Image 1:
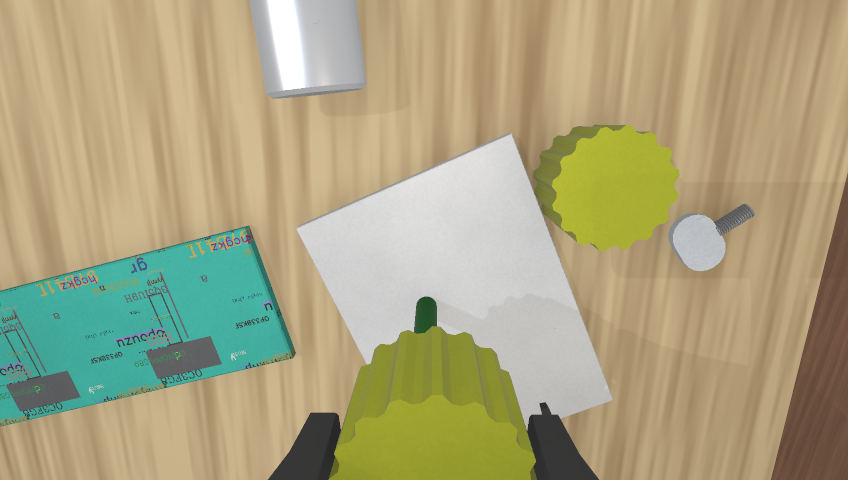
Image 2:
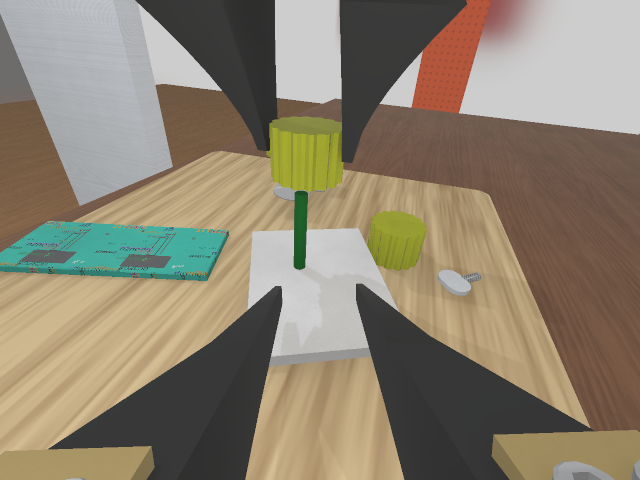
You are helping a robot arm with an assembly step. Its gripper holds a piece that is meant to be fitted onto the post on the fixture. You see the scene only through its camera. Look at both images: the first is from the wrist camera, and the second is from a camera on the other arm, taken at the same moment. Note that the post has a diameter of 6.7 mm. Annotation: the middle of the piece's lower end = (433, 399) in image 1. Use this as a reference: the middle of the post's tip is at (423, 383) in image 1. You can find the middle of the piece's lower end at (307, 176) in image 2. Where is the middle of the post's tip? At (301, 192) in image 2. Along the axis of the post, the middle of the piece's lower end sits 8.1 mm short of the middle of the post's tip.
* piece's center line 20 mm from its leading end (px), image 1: (433, 470)
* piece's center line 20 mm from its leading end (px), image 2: (308, 133)
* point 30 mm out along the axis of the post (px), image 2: (302, 129)
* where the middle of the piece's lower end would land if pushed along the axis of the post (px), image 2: (306, 192)
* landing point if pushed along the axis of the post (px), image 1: (433, 378)
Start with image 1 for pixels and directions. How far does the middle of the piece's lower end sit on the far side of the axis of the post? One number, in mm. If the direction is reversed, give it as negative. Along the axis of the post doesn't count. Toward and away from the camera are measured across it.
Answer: -1
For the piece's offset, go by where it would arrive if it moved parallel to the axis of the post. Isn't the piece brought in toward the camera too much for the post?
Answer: Yes
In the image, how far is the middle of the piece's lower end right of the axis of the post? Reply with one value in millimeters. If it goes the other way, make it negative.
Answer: 2
